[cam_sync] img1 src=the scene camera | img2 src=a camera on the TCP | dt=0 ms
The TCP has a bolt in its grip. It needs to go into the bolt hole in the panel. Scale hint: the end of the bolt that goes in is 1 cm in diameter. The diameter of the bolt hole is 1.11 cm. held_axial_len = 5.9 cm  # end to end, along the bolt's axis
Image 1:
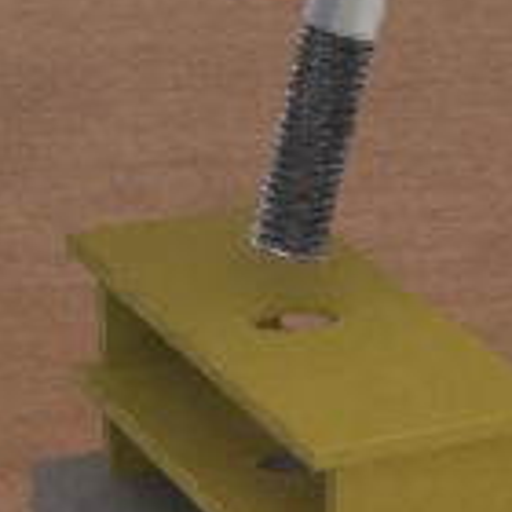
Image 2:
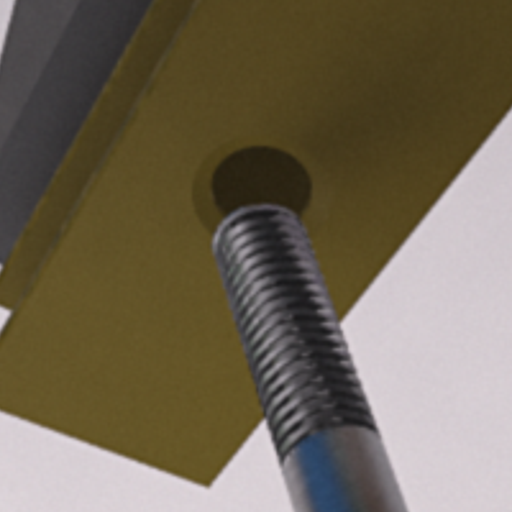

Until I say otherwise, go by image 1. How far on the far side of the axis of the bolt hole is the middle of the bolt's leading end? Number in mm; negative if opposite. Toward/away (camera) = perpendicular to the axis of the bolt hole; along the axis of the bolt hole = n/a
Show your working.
Image 1: tip at (286, 249), bolt hole at (293, 311)
Image 2: tip at (258, 237), bolt hole at (262, 197)
Let g be the gap along the axis, d the offset away from image 1's camera, and s the offset to the right in image 1
s ≈ -0.8 mm
In image 1 it looks 7.8 mm out along the axis: 0.94 g + 0.35 d = 7.8
In image 2 it looks -0.6 mm across the axis (right is positive): 0.81 d + 0.58 s = -0.6
Solving: g = 8.4 mm, d = -0.2 mm
So: -0.2
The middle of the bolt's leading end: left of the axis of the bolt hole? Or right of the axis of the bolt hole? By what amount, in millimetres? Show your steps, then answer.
Tip at (286, 249), bolt hole at (293, 311)
Gap along the axis ≈ 8.4 mm
Pushed straight in, it lands at (287, 311)
Its miss has a component of 6.4 px left
Scale that way ≈ 7.91 px/mm
Offset = 6.4 / 7.91 = 0.8 mm
So: 0.8 mm left
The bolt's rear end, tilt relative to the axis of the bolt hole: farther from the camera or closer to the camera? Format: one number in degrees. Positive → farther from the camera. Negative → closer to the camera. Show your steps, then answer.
If it were straight, the bolt would be seen about 71° from end-on
It's seen about 75° from end-on
Its rear end leans 75 - 71 = 4° farther from the camera, so its tip points closer to the camera
So: 4
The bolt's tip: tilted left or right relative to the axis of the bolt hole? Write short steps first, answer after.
Tip at (286, 249)
30 mm back along its center line: (341, 23)
If it were straight, that would be at (280, 20)
The difference has a component of 61.0 px right
At about 8.12 px/mm, that's 61.0 / 8.12 = 7.5 mm
Its rear end leans asin(7.5 / 30) = 14° that way, so its tip points left
So: Left
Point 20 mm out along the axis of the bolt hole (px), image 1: (290, 162)
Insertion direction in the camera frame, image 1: [-0.03, 0.94, 0.34]
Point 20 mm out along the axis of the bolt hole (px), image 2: (267, 309)
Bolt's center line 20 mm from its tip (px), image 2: (307, 381)
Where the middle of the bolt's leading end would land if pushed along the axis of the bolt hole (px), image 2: (256, 192)
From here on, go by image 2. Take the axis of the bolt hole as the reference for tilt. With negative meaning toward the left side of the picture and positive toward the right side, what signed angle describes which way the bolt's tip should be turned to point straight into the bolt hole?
+12°
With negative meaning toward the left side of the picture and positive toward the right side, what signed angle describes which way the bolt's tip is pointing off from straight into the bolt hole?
-12°
